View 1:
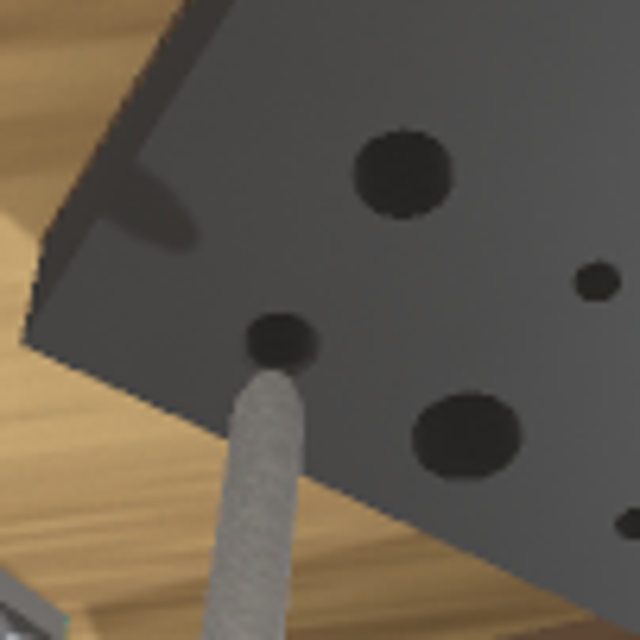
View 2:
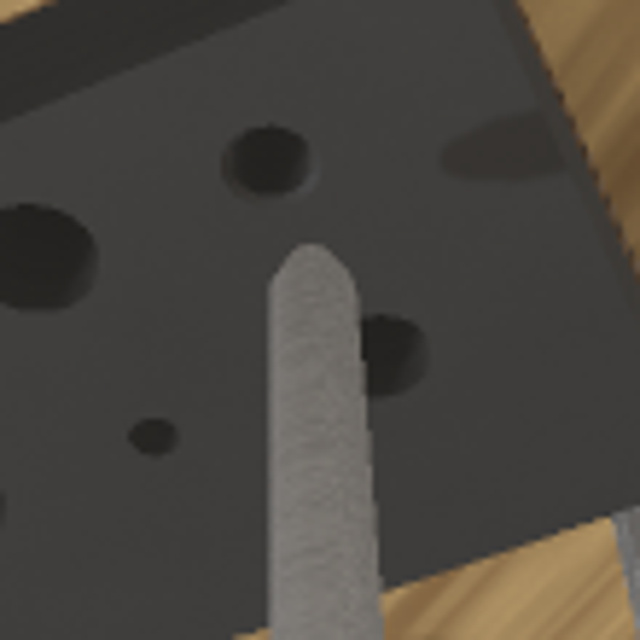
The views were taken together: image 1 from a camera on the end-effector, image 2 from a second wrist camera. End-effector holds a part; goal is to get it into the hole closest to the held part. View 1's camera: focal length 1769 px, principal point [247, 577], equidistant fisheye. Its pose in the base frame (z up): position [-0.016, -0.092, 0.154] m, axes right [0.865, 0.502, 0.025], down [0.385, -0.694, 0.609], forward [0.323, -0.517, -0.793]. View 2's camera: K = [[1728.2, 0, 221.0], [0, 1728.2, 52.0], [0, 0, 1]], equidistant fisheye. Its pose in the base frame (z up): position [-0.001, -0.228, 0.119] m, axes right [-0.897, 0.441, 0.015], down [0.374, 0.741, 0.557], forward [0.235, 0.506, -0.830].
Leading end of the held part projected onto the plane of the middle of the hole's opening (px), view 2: [308, 180]
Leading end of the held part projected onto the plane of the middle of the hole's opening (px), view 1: [273, 316]
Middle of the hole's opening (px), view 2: [271, 166]
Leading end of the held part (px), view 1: [272, 387]
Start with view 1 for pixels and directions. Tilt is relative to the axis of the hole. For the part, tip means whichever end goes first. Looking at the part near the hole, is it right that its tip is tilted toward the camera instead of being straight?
Yes
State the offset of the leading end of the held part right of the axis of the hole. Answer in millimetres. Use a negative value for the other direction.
-1
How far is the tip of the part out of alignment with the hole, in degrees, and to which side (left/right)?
4 degrees, right
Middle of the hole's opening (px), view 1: [278, 344]
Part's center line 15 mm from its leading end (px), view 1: [258, 506]
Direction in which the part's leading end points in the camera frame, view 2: [0.02, -0.42, 0.91]
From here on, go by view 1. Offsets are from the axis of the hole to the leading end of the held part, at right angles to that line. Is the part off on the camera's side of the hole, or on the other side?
the camera's side
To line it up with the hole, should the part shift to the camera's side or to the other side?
the other side
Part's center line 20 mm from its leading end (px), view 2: [319, 446]
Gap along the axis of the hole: 11 mm
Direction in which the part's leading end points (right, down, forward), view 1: [0.08, -0.69, 0.72]
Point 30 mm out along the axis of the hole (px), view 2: [271, 441]
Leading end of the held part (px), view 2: [311, 266]
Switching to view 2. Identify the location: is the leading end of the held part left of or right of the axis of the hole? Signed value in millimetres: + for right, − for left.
3
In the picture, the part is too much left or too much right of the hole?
Too much right
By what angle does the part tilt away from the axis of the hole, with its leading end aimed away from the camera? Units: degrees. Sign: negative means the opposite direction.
4
